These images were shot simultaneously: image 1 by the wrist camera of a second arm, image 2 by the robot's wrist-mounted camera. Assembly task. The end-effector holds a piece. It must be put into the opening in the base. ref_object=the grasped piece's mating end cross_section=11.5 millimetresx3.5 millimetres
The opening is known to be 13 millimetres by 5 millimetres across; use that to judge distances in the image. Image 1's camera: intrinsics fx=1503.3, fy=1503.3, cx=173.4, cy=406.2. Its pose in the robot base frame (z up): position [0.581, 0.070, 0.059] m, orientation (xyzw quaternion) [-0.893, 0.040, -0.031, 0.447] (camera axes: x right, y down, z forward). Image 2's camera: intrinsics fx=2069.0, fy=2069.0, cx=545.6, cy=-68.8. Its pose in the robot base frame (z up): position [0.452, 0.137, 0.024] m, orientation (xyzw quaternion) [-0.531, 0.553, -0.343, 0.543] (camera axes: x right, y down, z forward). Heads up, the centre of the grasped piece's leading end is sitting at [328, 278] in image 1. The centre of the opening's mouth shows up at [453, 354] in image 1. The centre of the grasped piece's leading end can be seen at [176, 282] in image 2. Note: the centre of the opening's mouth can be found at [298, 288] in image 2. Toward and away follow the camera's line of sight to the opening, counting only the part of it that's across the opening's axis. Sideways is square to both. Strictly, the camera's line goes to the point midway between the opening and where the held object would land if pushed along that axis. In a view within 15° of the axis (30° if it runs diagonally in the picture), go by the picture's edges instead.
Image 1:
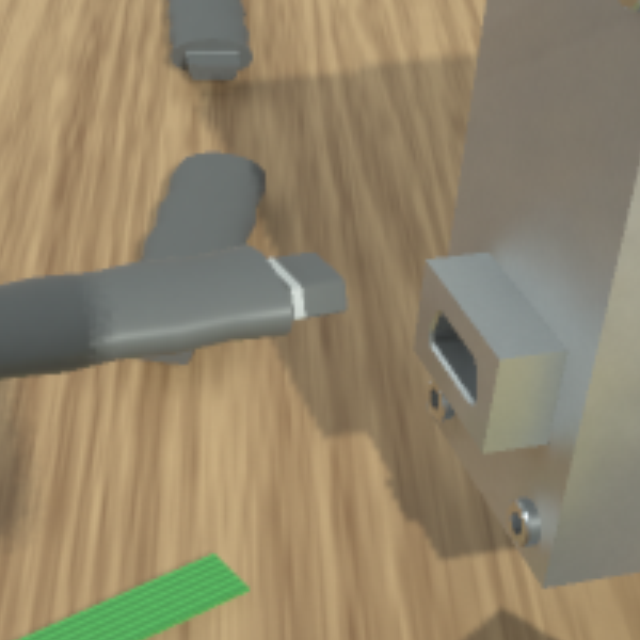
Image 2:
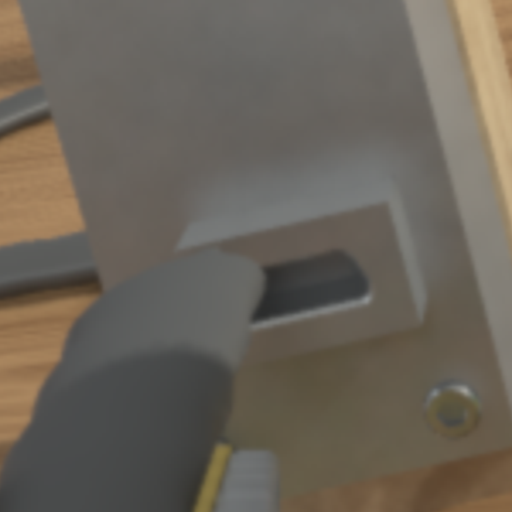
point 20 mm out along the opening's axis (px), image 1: [282, 377]
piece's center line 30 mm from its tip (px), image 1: [65, 321]
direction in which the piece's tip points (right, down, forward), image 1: [0.96, -0.17, 0.24]
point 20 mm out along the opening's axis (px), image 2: [268, 372]
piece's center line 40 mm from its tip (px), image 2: [97, 490]
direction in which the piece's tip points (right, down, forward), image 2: [-0.04, -0.18, 0.98]
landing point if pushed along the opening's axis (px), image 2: [202, 234]
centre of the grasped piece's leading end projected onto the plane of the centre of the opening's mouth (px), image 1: [436, 265]
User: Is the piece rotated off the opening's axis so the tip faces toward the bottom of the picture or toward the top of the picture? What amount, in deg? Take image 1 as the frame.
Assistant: up, 2 degrees
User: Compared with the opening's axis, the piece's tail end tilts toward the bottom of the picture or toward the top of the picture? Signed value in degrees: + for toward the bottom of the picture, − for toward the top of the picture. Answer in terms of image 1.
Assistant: 2
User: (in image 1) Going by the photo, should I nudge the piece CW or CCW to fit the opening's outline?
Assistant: Nudge it 11° CW.
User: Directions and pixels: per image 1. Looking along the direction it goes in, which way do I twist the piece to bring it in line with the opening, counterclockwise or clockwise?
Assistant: Twist it 11° clockwise.
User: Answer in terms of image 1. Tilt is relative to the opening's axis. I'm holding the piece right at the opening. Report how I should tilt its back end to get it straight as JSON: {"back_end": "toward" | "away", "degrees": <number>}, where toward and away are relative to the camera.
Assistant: {"back_end": "away", "degrees": 2}
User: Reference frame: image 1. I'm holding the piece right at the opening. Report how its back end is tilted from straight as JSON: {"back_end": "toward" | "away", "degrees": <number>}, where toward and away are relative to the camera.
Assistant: {"back_end": "toward", "degrees": 2}
